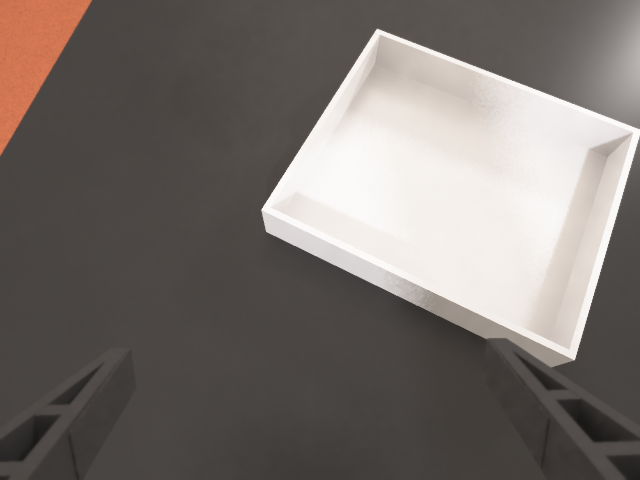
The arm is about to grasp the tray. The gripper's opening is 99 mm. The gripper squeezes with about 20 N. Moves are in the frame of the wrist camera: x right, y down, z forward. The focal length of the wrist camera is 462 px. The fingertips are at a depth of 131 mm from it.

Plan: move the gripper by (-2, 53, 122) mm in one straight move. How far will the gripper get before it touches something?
All the way
